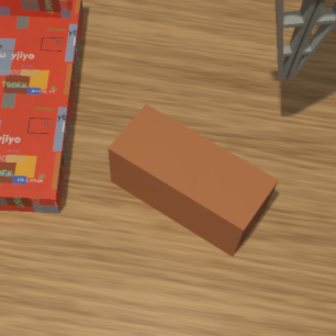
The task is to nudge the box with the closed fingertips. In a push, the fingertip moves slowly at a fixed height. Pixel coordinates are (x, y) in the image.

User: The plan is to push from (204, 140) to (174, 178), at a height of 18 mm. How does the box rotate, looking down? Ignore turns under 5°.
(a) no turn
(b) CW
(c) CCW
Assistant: c
